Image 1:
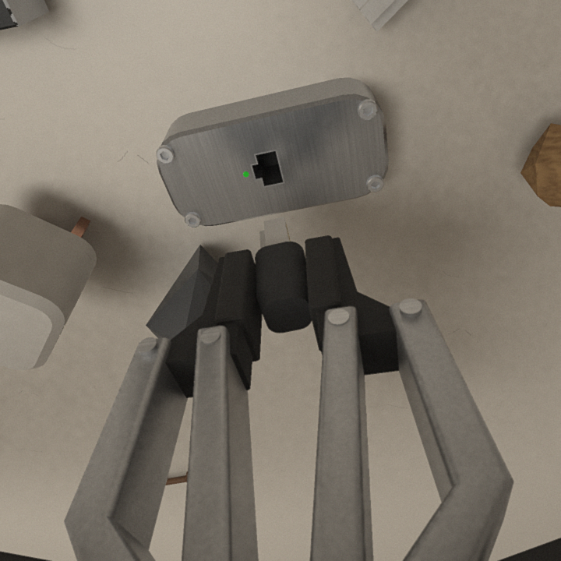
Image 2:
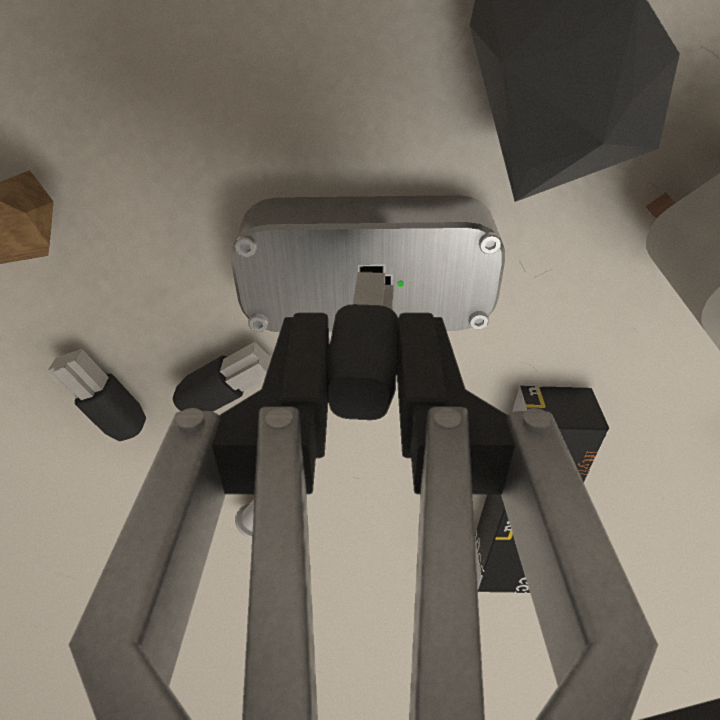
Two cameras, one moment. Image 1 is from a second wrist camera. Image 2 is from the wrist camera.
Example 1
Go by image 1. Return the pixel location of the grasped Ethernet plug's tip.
[277, 233]
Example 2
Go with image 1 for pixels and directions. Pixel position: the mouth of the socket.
[269, 169]
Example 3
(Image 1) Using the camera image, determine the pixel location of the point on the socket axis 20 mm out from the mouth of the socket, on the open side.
[268, 198]
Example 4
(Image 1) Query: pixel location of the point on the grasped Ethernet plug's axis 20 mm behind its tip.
[282, 272]
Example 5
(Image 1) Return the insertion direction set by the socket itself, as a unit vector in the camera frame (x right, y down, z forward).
[0.00, -0.65, 0.76]
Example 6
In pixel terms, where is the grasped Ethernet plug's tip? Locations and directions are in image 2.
[371, 292]
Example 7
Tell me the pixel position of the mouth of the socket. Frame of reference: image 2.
[371, 283]
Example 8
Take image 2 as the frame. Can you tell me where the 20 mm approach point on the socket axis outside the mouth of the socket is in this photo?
[372, 325]
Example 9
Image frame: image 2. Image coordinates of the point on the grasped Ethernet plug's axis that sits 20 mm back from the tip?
[365, 342]
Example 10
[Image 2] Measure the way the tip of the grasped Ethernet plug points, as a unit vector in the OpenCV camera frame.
[0.08, -0.65, 0.76]
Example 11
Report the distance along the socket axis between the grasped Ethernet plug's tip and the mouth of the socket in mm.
22 mm
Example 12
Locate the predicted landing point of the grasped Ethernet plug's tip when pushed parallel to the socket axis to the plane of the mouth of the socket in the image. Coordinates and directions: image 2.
[370, 247]
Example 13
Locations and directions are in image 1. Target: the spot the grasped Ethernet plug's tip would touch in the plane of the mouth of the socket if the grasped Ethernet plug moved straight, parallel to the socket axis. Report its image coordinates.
[278, 198]
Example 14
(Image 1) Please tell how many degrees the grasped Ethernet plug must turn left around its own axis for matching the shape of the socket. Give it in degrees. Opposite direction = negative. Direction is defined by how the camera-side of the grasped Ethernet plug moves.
0.7
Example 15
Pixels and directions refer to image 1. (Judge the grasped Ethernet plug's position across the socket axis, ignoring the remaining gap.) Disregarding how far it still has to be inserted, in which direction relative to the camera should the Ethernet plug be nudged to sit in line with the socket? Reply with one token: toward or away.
toward
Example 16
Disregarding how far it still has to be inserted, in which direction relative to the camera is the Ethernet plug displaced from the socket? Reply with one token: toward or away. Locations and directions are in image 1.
away
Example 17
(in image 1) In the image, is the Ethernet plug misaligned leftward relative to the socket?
No
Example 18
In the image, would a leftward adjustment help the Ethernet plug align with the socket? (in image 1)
Yes
